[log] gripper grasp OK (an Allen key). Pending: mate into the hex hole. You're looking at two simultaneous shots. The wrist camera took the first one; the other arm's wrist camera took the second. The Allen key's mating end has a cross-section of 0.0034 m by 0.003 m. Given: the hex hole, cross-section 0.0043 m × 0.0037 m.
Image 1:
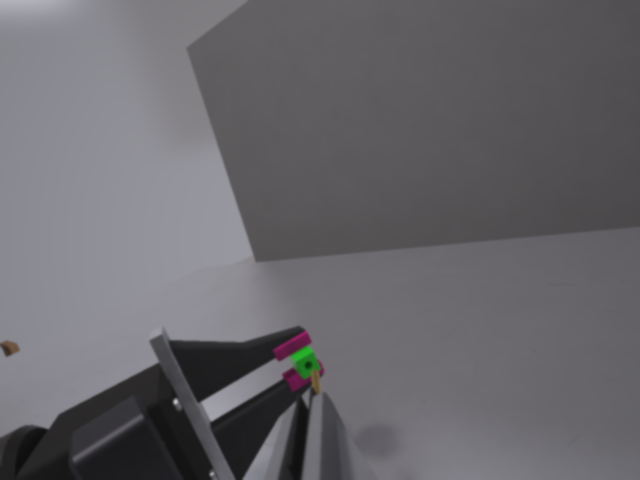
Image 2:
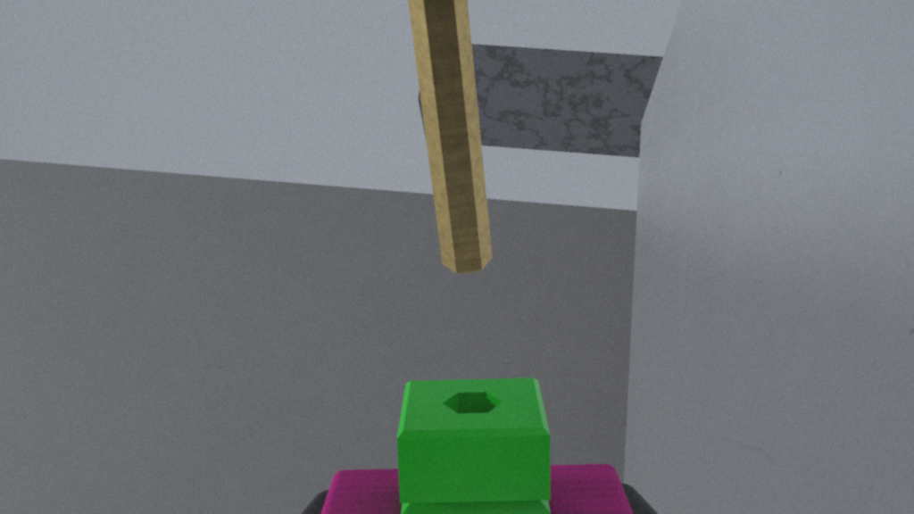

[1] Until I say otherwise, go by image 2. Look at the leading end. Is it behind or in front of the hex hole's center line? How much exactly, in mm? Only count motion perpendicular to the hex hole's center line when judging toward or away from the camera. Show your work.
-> Image 2: leading end at [467, 263], hex hole at [472, 402]
Image 1: leading end at [314, 372], hex hole at [308, 365]
Let g be the gap along the axis, d the offset away from image 2's camera, and s the offset to the right in image 2
s ≈ -0.1 mm
In image 2 it looks 9.3 mm out along the axis: 0.92 g + 0.4 d = 9.3
In image 1 it looks -0.2 mm across the axis (right is positive): 0.95 d - 0.32 s = -0.2
Solving: g = 10.2 mm, d = -0.2 mm
So: In front, 0.2 mm
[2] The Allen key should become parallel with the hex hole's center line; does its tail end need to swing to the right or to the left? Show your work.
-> Leading end at [467, 263]
10 mm back along its center line: [451, 125]
If it were straight, that would be at [463, 115]
The difference has a component of 11.6 px to the left
At about 15.67 px/mm, that's 11.6 / 15.67 = 0.7 mm
Its tail end leans asin(0.7 / 10) = 4° that way, so its leading end points to the right
So: Right
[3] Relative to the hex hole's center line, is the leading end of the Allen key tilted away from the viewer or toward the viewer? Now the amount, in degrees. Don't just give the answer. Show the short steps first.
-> If it were straight, the Allen key would be seen about 76° from end-on
It's seen about 60° from end-on
Its tail end leans 76 - 60 = 16° toward the viewer, so its leading end points away from the viewer
So: Away, 16°
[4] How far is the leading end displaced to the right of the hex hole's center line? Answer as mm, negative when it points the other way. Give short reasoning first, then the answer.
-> Leading end at [467, 263], hex hole at [472, 402]
Gap along the axis ≈ 10.3 mm
Pushed straight in, it lands at [471, 404]
Its miss has a component of 1.1 px to the left
Scale that way ≈ 14.08 px/mm
Offset = 1.1 / 14.08 = 0.1 mm
So: -0.1
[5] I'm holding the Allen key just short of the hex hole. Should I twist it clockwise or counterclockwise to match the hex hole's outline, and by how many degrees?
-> Clockwise, 4 degrees.
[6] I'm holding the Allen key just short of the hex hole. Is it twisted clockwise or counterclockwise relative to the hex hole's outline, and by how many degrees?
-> Counterclockwise, 4 degrees.
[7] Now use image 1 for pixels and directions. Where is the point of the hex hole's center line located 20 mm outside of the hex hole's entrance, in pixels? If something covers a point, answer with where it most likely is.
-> [322, 379]
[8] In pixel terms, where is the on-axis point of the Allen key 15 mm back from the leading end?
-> [316, 386]
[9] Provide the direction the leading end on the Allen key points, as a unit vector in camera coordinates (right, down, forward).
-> [-0.06, -0.03, 1.00]
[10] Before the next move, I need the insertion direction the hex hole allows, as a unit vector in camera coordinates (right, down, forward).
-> [-0.33, 0.01, 0.94]
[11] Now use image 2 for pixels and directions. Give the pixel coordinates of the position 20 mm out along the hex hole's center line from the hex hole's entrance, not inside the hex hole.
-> [464, 119]
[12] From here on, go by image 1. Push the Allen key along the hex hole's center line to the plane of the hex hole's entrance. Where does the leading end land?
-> [307, 365]
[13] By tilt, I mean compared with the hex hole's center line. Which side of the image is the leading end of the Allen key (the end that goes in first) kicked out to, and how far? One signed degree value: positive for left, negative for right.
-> -16°
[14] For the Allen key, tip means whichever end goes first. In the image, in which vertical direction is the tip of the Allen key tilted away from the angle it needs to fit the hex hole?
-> Up
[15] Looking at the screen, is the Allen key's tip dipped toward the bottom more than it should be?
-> No
